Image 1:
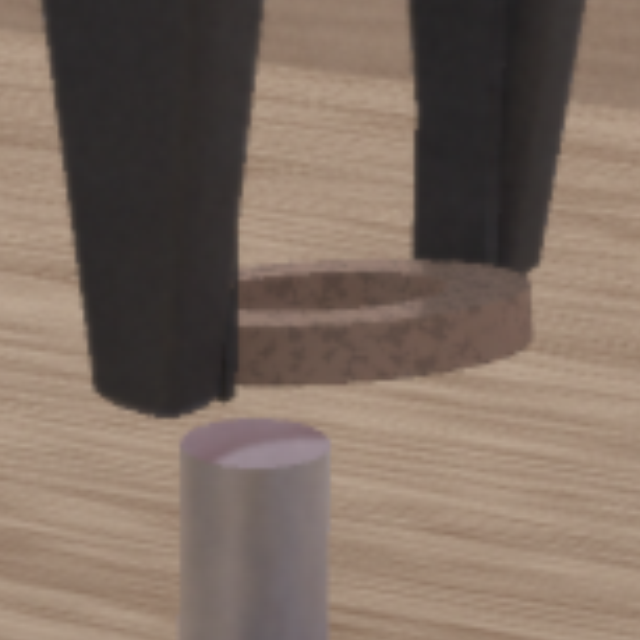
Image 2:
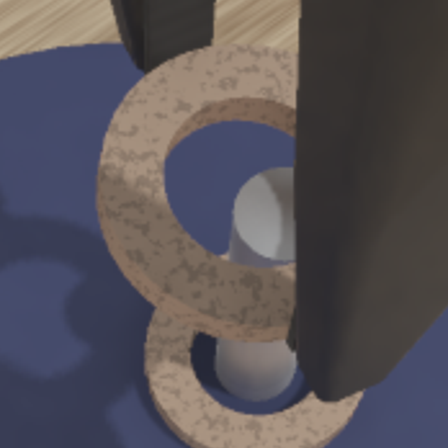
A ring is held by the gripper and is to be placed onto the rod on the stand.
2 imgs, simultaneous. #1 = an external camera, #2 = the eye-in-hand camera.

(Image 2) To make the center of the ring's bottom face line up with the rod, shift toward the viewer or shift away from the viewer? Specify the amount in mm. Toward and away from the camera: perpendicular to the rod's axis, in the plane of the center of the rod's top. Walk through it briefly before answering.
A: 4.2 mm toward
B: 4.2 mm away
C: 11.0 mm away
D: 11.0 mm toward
Image 2: leading end at (246, 201), rod at (285, 213)
Image 1: leading end at (325, 349), rod at (255, 442)
Let g be the gap along the axis, d the offset away from image 2's camera, and s the offset to the right in image 2
s ≈ -4.5 mm
In image 2 it looks 0.5 mm out along the axis: 0.48 g + 0.88 d + 0.03 s = 0.5
In image 1 it looks 7.4 mm out along the axis: 0.94 g - 0.1 d + 0.32 s = 7.4
Solving: g = 9.0 mm, d = -4.2 mm
So: B
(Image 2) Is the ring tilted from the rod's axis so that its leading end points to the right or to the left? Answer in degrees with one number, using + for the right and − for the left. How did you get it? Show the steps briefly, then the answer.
Leading end at (246, 201)
10 mm back along its center line: (268, 154)
If it were straight, that would be at (253, 152)
The difference has a component of 15.6 px to the right
At about 9.97 px/mm, that's 15.6 / 9.97 = 1.6 mm
Its tail end leans asin(1.6 / 10) = 9° that way, so its leading end points to the left
So: -9
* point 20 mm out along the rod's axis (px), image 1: (259, 202)
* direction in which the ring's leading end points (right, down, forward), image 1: [0.04, 0.99, 0.10]
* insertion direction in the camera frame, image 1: [-0.03, 0.97, 0.24]
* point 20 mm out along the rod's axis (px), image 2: (305, 117)
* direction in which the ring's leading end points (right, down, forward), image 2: [-0.12, 0.28, 0.95]
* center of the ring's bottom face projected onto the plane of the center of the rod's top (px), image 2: (241, 239)
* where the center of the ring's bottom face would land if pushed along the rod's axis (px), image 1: (323, 456)
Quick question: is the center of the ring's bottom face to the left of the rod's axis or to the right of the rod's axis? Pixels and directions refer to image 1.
right
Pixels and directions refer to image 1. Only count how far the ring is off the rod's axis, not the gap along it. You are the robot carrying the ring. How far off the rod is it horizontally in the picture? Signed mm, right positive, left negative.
+5.4 mm
